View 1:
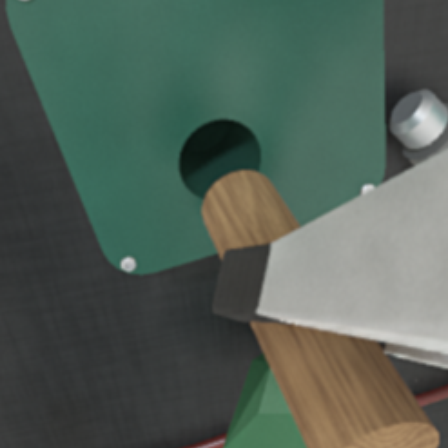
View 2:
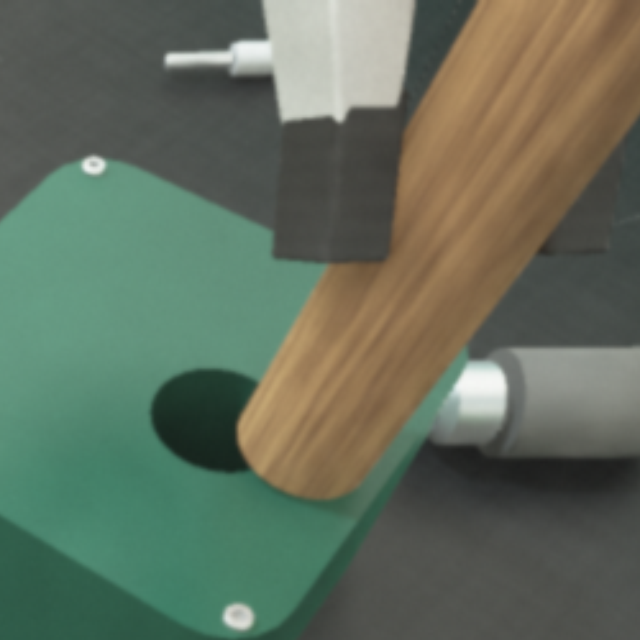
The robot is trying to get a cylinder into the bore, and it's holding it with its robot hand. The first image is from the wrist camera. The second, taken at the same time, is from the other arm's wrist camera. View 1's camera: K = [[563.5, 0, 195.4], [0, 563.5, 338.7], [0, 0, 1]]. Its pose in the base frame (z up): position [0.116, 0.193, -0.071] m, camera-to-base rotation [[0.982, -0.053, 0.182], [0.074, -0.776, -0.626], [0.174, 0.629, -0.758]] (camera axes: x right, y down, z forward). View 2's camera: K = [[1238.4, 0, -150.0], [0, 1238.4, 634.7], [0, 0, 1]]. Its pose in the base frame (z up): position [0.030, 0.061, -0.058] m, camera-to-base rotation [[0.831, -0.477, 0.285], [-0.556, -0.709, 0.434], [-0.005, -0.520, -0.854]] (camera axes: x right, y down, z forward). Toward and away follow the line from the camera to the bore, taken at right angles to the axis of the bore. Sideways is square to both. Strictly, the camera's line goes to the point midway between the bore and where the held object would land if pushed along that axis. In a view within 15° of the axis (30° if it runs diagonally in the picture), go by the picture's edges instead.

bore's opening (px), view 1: (220, 162)
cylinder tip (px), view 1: (239, 206)
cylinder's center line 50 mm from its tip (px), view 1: (308, 330)
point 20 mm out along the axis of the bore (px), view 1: (238, 196)
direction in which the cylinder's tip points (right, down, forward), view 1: [-0.24, -0.68, 0.69]
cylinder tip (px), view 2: (303, 444)
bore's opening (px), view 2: (219, 419)
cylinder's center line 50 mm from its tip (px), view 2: (476, 183)
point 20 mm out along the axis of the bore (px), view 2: (254, 326)
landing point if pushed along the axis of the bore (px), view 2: (301, 449)
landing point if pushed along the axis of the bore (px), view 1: (238, 204)
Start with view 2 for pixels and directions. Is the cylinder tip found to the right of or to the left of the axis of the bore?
right
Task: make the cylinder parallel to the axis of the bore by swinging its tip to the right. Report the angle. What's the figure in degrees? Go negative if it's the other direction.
6
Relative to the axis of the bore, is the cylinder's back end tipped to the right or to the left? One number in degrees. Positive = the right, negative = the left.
6
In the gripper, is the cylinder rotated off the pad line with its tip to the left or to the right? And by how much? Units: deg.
0°
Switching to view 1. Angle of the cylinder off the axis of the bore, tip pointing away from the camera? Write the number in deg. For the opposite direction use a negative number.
-6
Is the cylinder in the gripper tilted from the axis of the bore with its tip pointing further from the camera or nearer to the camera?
nearer
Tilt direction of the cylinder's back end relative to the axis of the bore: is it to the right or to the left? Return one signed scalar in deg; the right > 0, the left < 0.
1
